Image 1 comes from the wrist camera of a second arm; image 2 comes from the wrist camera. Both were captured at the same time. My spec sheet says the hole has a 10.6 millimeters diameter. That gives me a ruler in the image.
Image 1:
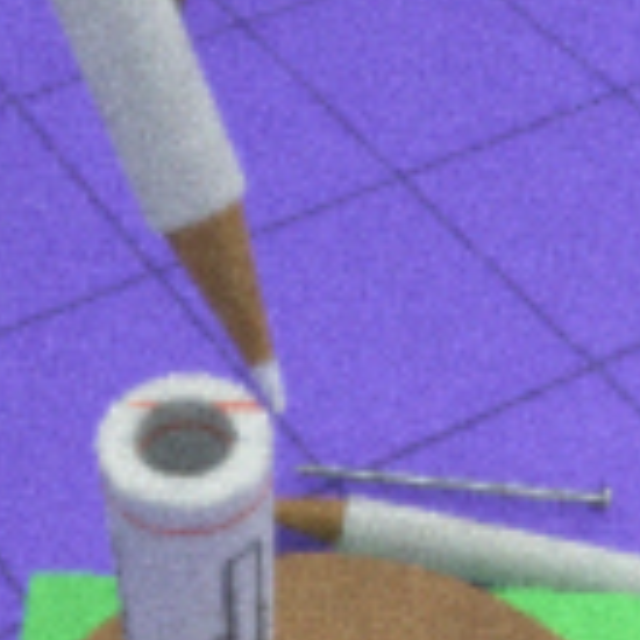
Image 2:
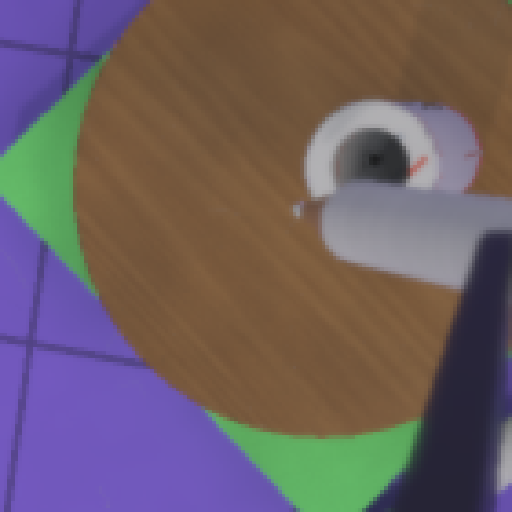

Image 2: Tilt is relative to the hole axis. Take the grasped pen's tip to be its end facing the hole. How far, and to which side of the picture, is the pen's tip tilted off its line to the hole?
32° to the left
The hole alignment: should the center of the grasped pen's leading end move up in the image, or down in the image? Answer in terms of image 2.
up
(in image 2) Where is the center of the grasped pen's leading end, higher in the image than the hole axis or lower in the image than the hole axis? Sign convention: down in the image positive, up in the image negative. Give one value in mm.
+5.1
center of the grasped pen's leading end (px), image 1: [280, 409]
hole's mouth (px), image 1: [184, 437]
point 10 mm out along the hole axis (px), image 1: [180, 370]
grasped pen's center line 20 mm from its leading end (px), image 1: [202, 218]
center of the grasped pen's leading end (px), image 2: [295, 209]
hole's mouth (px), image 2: [370, 167]
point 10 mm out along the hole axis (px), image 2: [358, 170]
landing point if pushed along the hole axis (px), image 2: [306, 205]
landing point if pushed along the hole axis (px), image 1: [280, 458]
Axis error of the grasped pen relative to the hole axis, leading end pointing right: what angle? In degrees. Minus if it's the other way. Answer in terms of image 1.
+20
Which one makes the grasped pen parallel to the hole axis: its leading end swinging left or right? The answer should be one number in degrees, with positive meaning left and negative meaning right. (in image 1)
+20
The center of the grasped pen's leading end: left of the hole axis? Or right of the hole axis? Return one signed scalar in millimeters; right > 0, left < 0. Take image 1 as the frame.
+9.4
